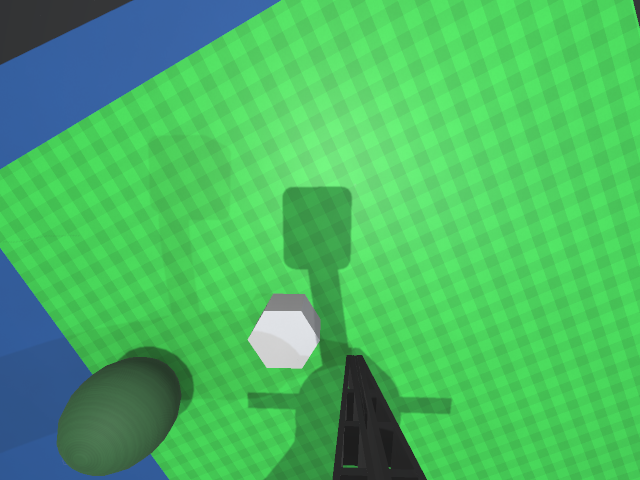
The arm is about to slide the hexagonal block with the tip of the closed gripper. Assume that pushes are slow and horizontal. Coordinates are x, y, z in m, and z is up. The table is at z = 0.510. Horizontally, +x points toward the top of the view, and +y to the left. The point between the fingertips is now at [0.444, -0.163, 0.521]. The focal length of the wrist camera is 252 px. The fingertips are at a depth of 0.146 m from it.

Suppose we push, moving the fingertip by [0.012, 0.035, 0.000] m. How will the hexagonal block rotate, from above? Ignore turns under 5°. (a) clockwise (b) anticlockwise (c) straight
a

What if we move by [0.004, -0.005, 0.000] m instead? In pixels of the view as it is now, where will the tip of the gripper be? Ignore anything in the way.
[363, 357]
